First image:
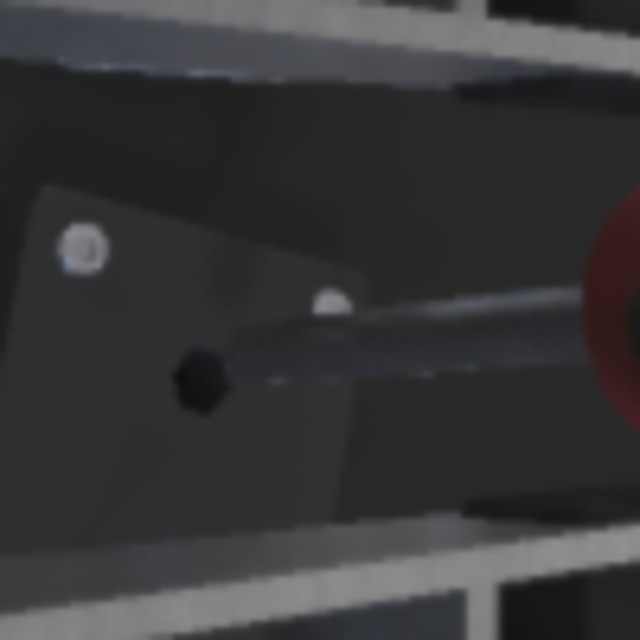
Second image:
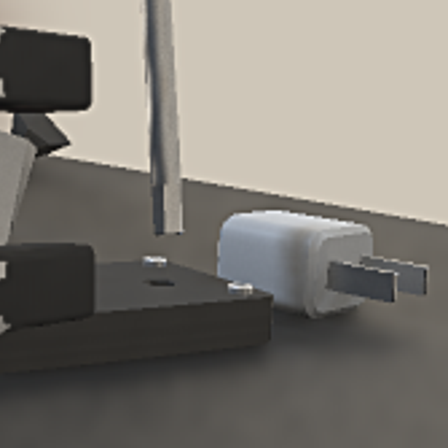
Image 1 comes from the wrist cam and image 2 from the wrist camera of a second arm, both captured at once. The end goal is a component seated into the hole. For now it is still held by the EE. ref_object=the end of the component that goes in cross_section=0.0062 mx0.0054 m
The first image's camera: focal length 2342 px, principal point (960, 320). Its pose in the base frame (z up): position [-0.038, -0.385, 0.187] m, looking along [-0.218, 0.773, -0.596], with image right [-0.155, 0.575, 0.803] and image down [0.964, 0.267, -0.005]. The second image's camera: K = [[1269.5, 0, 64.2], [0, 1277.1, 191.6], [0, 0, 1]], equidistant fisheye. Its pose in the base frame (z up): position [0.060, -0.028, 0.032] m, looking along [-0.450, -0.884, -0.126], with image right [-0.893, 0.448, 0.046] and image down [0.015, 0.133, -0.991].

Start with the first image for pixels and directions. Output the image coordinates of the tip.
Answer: (250, 354)
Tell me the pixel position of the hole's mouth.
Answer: (203, 381)
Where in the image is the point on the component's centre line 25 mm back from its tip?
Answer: (373, 342)
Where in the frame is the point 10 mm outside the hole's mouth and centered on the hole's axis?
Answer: (264, 382)
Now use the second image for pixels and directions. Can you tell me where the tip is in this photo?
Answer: (168, 235)
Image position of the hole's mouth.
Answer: (160, 282)
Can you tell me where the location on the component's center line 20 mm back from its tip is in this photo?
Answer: (163, 136)
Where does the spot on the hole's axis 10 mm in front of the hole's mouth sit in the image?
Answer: (163, 233)
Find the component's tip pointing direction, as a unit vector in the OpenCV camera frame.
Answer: [0.05, 1.00, -0.05]
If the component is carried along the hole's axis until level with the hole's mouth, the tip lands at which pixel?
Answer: (166, 280)
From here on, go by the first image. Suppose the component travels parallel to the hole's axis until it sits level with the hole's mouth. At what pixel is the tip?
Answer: (193, 353)
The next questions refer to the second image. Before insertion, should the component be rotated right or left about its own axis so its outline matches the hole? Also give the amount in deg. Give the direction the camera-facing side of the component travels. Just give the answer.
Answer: 13° left
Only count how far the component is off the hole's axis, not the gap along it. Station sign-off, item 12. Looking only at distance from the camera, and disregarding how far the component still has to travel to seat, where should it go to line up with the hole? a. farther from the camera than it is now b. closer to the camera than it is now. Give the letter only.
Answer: b
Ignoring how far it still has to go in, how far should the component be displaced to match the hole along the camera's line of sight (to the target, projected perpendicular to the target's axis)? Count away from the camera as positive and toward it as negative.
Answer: -2.9 mm
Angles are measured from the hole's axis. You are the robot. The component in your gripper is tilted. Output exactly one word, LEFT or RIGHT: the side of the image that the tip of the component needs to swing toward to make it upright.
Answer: LEFT
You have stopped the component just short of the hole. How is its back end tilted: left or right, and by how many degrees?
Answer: Left, 6°
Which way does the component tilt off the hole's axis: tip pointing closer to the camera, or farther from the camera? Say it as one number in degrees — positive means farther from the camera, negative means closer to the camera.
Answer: -10
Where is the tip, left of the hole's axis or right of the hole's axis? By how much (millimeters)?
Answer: 1.0 mm right
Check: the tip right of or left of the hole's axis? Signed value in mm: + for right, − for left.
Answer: +1.0
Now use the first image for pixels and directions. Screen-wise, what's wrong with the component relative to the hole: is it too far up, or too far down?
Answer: It's too far up on the screen.
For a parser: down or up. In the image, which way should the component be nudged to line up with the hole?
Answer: down
